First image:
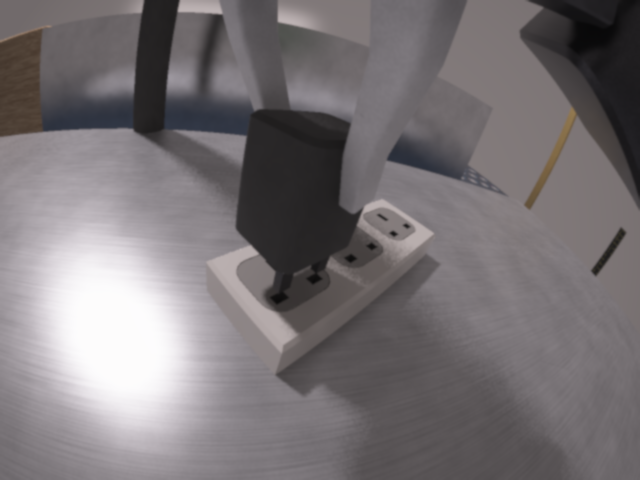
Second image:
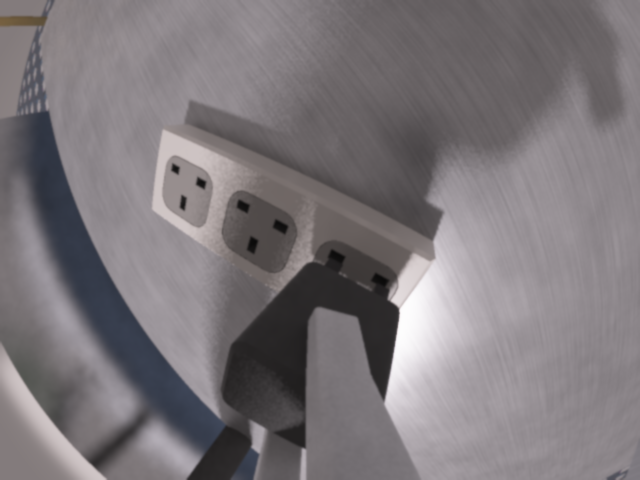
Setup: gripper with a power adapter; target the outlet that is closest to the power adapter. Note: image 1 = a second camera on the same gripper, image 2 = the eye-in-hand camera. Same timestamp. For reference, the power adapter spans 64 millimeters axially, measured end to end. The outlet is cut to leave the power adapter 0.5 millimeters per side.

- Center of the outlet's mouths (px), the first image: [284, 274]
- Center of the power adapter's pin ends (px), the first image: [286, 265]
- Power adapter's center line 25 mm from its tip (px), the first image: [297, 218]
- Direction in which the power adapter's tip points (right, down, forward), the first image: [-0.26, 0.78, 0.57]
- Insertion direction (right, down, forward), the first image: [-0.26, 0.78, 0.57]
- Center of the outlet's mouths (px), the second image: [349, 284]
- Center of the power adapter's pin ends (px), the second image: [348, 293]
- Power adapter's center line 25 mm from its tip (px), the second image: [331, 328]
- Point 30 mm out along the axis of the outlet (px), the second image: [329, 323]
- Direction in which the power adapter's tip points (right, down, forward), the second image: [0.33, -0.34, 0.88]
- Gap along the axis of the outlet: 0.77 cm
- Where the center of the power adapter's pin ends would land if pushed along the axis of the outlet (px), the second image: [352, 284]
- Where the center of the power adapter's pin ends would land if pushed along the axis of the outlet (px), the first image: [283, 277]
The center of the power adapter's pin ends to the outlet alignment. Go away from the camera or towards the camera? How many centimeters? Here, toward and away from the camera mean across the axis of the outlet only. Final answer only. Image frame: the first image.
0.16 cm away
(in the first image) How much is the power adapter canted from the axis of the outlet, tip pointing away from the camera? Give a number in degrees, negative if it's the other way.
0
